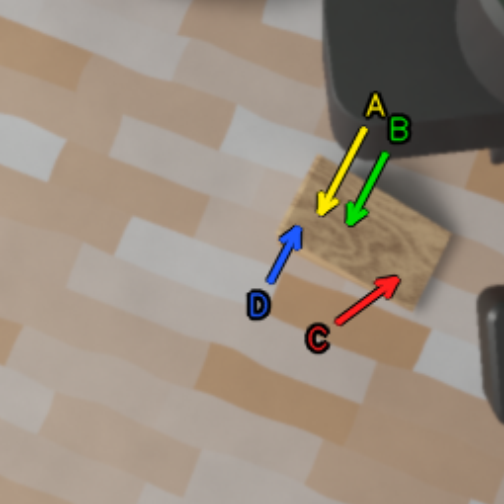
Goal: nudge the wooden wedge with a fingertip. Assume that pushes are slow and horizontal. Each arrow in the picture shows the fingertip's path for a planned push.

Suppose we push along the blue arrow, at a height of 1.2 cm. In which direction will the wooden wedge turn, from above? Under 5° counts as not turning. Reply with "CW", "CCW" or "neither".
CW
